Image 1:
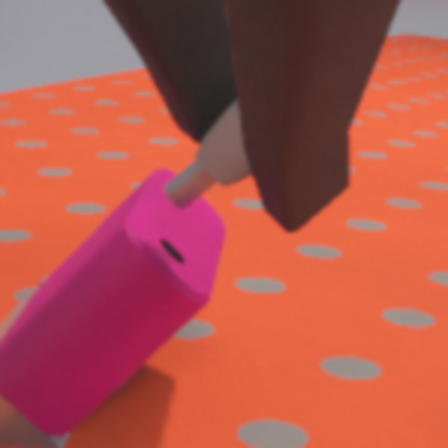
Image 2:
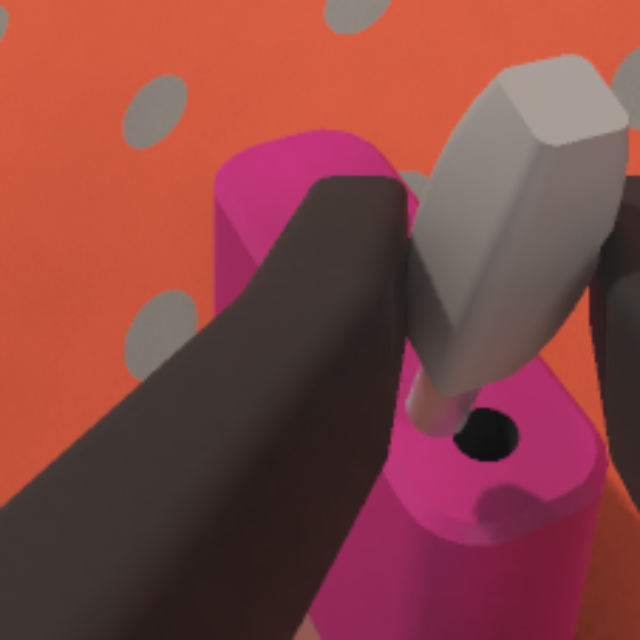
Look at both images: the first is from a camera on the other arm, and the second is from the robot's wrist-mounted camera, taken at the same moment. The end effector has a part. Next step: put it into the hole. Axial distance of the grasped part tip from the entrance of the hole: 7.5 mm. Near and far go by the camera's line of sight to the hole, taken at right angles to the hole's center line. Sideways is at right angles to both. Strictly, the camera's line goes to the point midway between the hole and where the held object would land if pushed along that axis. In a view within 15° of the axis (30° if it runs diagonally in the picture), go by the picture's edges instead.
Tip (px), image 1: (175, 197)
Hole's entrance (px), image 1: (172, 251)
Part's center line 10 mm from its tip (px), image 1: (217, 162)
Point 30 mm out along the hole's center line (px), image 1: (299, 131)
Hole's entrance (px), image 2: (485, 434)
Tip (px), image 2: (436, 410)
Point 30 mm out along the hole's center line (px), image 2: (521, 173)
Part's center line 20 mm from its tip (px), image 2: (495, 267)
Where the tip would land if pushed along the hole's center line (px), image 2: (429, 471)
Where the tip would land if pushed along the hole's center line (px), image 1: (144, 227)
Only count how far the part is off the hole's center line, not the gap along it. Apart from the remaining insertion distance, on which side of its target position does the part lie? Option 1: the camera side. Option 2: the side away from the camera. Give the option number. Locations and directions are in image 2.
1
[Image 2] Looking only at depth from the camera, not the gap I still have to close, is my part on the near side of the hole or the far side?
It's on the near side.
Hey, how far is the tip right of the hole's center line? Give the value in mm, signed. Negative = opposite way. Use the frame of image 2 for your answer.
-5
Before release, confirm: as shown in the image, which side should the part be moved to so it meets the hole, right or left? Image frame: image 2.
Right
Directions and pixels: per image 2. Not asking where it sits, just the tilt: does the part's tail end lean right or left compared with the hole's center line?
Right
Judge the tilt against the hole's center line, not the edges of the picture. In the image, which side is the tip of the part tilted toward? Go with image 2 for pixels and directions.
Left
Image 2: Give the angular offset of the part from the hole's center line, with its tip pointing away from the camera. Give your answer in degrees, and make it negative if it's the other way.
+9
